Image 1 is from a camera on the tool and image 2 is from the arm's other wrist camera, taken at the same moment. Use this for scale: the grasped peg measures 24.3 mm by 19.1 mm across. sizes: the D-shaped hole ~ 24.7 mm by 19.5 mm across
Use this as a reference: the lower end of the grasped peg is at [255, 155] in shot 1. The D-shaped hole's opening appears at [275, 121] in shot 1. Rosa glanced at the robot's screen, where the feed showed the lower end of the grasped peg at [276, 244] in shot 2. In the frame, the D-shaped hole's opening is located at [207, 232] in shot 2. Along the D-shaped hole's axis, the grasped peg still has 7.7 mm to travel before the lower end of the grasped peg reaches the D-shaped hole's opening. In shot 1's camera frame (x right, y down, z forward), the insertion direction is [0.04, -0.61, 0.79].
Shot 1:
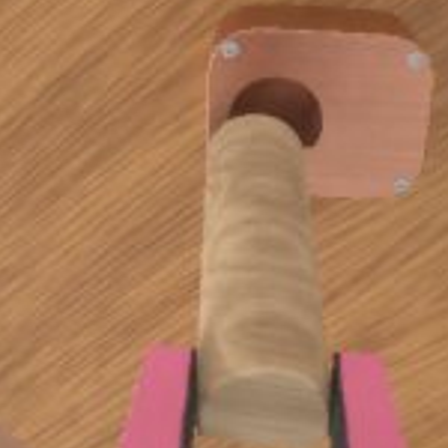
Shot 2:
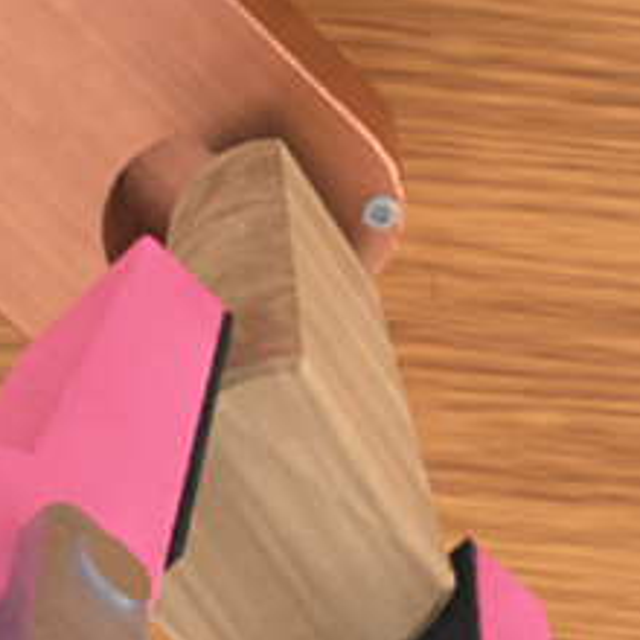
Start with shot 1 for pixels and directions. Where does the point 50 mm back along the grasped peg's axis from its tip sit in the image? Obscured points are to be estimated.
[259, 271]
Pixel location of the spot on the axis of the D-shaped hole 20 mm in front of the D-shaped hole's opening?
[277, 151]
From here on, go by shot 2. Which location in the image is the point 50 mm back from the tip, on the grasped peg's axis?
[285, 362]
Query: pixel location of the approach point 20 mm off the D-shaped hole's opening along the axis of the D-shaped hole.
[194, 287]
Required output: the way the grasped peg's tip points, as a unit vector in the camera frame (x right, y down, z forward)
[-0.08, -0.23, 0.97]
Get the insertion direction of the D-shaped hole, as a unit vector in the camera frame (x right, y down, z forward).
[-0.02, -0.32, 0.95]
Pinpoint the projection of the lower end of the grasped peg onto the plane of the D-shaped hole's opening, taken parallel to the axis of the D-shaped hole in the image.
[279, 224]
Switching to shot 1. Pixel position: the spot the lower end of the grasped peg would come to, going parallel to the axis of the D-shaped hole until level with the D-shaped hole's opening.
[255, 143]
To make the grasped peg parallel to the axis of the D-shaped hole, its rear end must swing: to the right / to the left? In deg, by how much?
Left, 1.0°
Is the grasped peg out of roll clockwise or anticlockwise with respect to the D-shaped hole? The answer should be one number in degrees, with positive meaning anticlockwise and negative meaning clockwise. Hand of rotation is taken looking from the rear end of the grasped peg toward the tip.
-12.3
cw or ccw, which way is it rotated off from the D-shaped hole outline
cw
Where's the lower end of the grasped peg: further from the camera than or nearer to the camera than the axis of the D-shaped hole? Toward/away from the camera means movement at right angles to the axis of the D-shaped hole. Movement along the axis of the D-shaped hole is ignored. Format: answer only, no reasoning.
Further
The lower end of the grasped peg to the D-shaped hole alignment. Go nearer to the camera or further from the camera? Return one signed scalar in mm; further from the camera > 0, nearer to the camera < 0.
-6
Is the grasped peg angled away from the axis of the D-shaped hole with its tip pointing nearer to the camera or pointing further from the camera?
Nearer
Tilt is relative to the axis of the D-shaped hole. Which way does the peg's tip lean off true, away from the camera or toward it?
Toward
